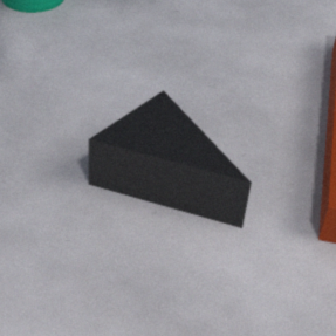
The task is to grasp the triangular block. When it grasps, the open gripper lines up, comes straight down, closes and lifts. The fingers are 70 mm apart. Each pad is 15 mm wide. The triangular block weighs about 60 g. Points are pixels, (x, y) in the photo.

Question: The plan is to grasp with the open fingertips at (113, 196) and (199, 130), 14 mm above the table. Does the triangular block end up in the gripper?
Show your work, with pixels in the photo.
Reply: Way in: clear.
The fingers overlap it by 16 mm from their tips.
Width at the pads: 44 mm
Once gripped, the pads press on it about 20° from head-on.
Weight: about 60 g
Center of mass: (163, 158), 1 mm horizontally from the middle of where it's gripped
The pads can hold that.
Answer: Yes.
